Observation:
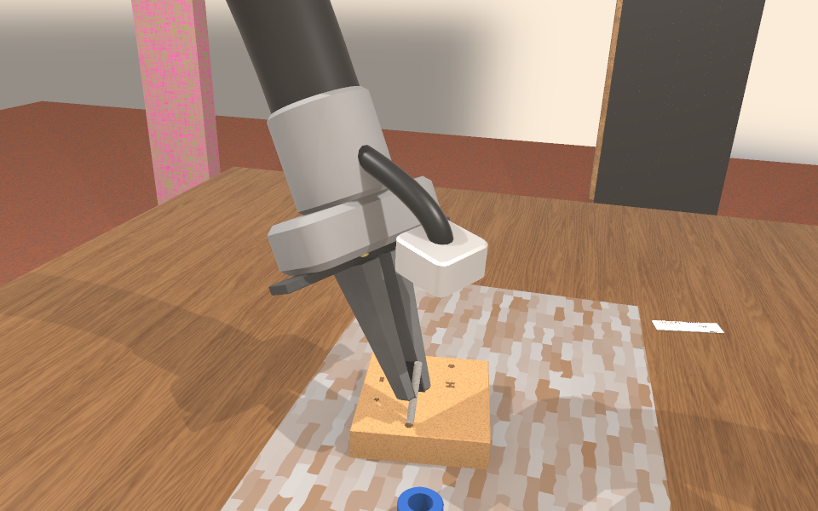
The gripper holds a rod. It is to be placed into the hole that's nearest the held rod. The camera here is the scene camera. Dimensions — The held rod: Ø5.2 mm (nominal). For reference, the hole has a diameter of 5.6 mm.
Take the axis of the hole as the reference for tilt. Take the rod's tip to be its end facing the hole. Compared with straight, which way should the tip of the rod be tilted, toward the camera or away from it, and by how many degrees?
Away from the camera, 5°

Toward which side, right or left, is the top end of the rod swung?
right

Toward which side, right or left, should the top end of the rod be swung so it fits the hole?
left
